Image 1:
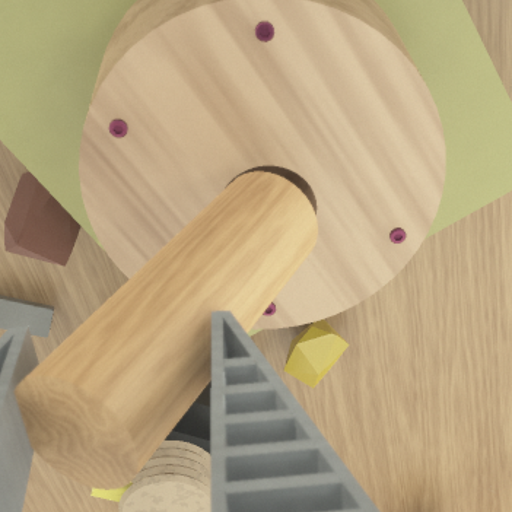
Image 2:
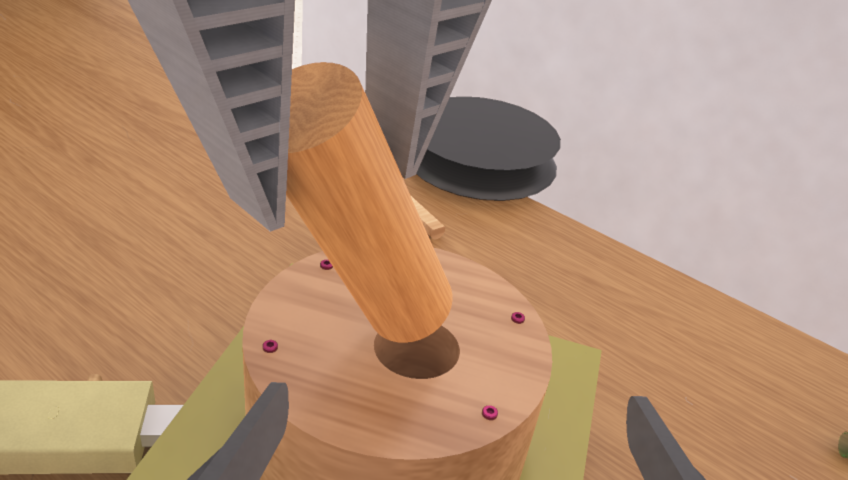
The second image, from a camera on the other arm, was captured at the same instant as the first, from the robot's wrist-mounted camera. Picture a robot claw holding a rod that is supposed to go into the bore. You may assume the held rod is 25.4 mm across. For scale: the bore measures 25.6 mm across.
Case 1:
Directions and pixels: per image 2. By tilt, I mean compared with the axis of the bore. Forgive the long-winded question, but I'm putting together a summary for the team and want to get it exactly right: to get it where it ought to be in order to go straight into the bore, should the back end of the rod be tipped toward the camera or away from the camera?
Away
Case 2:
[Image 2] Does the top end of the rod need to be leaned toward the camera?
No
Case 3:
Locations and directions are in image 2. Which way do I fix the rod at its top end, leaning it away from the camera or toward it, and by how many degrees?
Away from the camera, 20.8°
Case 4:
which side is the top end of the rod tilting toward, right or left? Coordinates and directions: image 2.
left
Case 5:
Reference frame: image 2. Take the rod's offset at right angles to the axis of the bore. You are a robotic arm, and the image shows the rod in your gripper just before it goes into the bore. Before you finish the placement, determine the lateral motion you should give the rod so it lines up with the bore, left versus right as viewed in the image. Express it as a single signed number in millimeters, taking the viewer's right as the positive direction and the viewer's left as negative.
+3.9 mm
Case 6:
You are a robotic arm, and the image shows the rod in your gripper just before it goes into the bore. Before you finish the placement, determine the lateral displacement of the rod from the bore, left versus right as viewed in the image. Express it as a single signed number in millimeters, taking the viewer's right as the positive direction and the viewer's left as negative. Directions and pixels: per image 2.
-3.9 mm
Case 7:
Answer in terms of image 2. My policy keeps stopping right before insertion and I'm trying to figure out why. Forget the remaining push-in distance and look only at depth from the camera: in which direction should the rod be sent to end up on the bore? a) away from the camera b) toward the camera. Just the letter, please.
b
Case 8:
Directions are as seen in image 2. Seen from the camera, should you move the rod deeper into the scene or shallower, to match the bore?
Shallower
